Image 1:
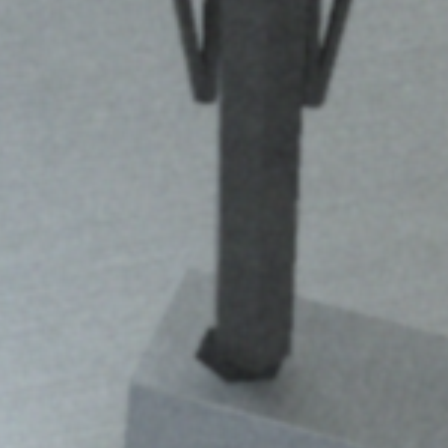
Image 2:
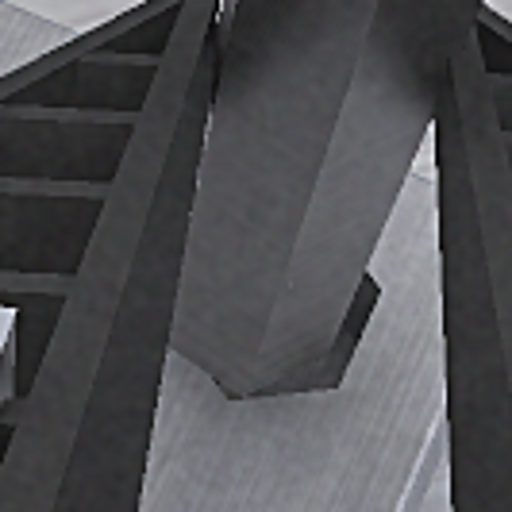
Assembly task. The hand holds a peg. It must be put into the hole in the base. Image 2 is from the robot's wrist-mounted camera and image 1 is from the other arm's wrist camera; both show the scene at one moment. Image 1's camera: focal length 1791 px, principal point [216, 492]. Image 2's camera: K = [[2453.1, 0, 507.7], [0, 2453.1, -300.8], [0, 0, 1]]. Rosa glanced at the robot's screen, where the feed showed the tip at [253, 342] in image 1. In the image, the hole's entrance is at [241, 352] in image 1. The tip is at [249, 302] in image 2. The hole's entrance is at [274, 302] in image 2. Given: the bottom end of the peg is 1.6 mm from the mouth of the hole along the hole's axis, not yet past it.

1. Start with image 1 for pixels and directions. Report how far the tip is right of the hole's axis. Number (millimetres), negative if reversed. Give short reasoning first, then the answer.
Tip at [253, 342], hole at [241, 352]
Gap along the axis ≈ 1.6 mm
Pushed straight in, it lands at [251, 350]
Its miss has a component of 10.2 px right
Scale that way ≈ 6.11 px/mm
Offset = 10.2 / 6.11 = 1.7 mm
Answer: 1.7

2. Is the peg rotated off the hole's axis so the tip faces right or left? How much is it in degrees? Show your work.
Tip at [253, 342]
50 mm back along its center line: [260, 70]
If it were straight, that would be at [291, 78]
The difference has a component of 32.3 px left
At about 6.97 px/mm, that's 32.3 / 6.97 = 4.6 mm
Its rear end leans asin(4.6 / 50) = 5° that way, so its tip points right
Answer: right, 5°

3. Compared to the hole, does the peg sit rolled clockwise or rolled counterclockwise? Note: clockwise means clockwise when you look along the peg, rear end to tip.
counterclockwise

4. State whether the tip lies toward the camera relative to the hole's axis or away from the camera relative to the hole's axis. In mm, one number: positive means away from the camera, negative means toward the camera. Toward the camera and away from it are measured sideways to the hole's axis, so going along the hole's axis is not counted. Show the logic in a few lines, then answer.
Image 1: tip at [253, 342], hole at [241, 352]
Image 2: tip at [249, 302], hole at [274, 302]
Let g be the gap along the axis, d the offset away from image 1's camera, and s the offset to the right in image 1
s ≈ 1.7 mm
In image 1 it looks 1.9 mm out along the axis: 0.75 g + 0.66 d = 1.9
In image 2 it looks -0.1 mm out along the axis: 0.31 g - 0.93 d + 0.21 s = -0.1
Solving: g = 1.6 mm, d = 1.0 mm
Answer: 1.0

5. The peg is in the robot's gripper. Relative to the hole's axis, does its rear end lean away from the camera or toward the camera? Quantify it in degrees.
away, 1°

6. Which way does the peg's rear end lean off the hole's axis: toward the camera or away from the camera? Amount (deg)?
away, 1°
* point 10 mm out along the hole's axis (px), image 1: [247, 305]
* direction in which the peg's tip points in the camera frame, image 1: [-0.01, 0.72, 0.69]
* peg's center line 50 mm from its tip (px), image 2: [324, 61]
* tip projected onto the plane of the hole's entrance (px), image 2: [249, 309]
